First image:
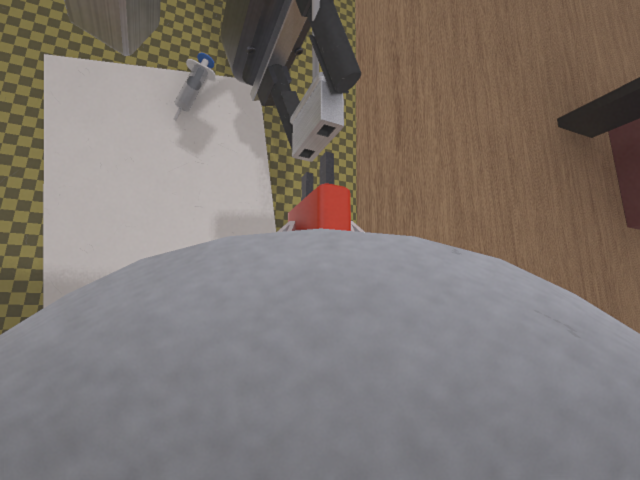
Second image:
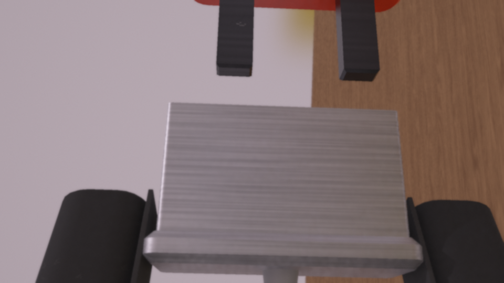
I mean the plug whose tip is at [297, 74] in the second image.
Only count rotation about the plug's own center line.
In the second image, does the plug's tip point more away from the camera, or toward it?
toward
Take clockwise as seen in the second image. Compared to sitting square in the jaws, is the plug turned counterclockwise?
yes
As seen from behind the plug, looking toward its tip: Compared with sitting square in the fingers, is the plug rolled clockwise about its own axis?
yes
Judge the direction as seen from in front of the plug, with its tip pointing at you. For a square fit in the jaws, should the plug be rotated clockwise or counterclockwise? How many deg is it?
clockwise, 25°
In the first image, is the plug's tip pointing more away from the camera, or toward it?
away
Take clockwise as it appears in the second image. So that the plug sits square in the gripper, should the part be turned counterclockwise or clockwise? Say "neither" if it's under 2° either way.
clockwise
